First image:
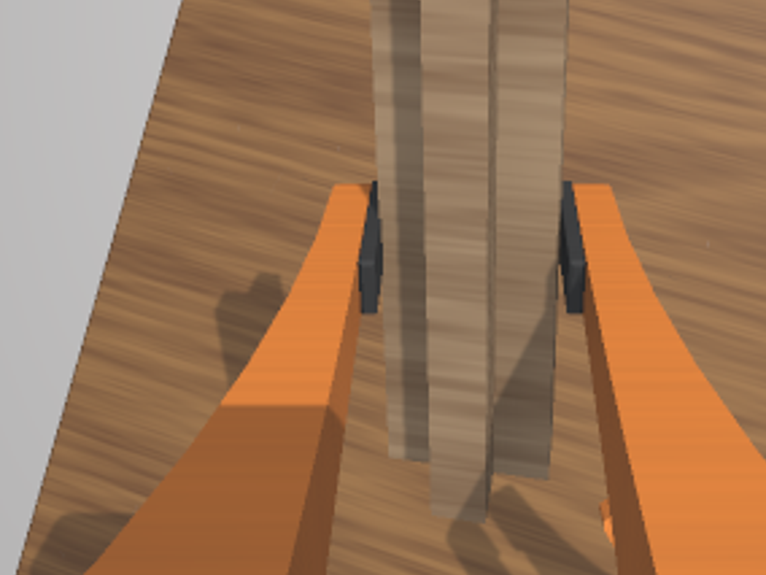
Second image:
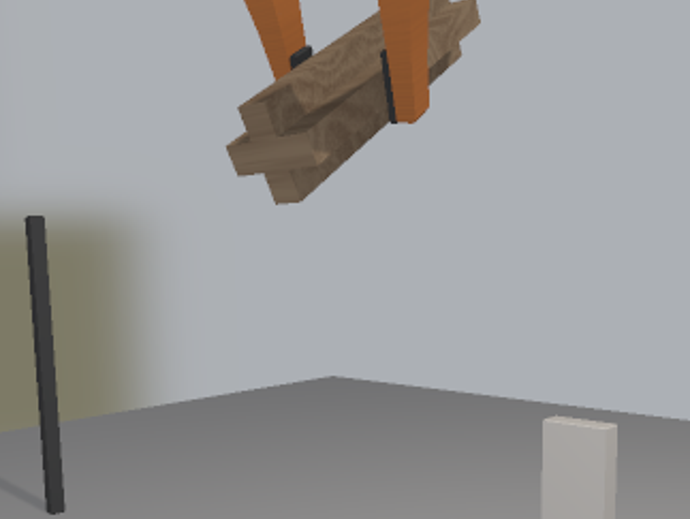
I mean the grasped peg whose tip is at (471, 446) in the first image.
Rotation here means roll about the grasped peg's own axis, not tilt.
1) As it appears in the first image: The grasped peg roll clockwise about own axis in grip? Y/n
Yes
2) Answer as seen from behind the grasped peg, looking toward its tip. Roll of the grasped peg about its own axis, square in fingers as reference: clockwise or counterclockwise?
Clockwise
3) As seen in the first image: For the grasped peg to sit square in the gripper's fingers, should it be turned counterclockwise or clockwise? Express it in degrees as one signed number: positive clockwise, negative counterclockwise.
-9.2
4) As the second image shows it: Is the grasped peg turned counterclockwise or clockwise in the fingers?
Counterclockwise
